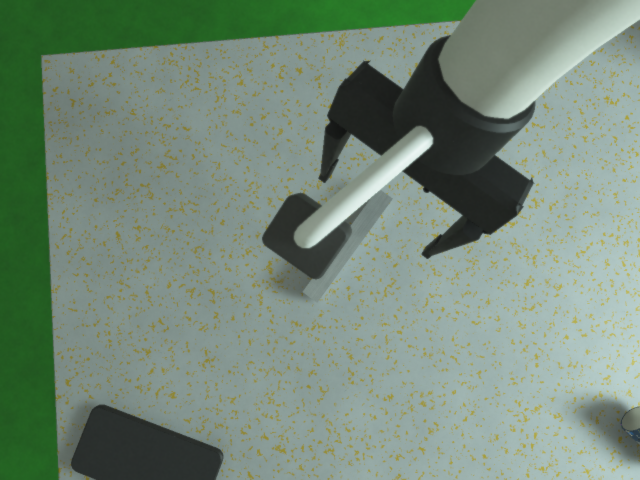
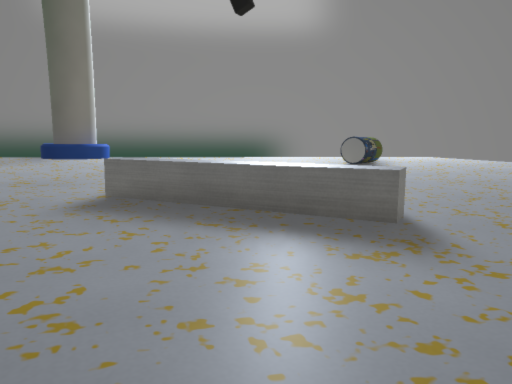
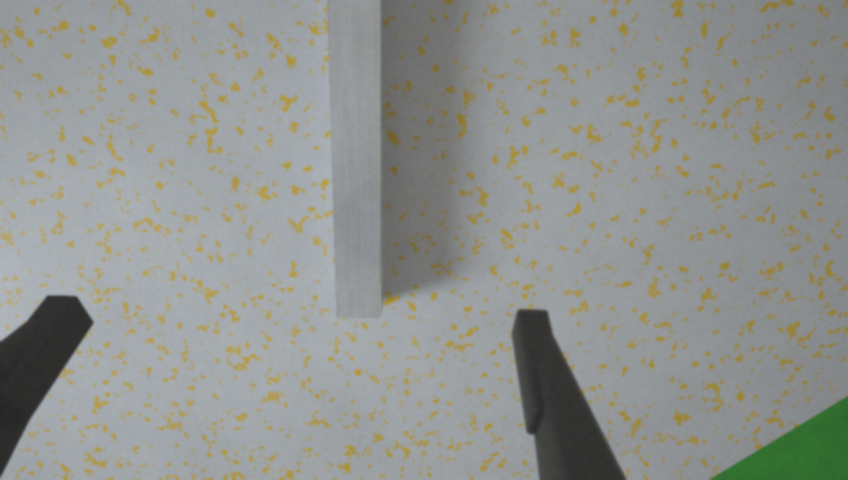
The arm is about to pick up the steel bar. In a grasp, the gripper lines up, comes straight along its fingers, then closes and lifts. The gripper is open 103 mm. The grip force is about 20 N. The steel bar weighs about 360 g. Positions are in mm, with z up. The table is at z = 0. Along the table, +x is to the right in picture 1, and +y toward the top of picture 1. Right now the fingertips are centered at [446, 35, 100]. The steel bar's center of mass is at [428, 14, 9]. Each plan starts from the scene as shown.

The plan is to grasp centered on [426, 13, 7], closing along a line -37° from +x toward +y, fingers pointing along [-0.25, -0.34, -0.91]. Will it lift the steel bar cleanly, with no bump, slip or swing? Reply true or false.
true

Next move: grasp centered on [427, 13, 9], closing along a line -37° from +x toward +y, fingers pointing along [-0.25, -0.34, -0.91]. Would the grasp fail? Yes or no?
No

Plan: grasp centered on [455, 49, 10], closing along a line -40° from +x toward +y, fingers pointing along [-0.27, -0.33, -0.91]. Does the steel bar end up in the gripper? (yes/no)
yes

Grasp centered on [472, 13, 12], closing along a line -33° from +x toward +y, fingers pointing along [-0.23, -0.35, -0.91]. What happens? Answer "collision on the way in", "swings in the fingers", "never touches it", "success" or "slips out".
swings in the fingers

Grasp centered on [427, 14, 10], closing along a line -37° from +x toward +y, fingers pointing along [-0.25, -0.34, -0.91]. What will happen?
It's held firmly, and lifts cleanly.

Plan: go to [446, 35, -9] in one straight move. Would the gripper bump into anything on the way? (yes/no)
yes

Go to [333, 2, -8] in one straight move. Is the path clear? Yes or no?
No

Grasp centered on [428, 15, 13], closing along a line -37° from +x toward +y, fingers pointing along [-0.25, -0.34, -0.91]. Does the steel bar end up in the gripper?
Yes.

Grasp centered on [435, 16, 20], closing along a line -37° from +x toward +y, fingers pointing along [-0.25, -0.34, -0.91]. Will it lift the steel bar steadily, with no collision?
No.

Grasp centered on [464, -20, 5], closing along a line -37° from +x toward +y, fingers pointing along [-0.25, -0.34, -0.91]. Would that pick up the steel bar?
No.

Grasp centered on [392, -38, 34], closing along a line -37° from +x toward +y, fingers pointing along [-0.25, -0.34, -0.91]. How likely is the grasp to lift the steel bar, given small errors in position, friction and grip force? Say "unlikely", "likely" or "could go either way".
unlikely

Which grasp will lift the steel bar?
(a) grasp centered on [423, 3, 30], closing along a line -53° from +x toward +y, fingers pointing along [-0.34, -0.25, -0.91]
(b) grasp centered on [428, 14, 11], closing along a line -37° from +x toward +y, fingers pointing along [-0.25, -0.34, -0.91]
(b)
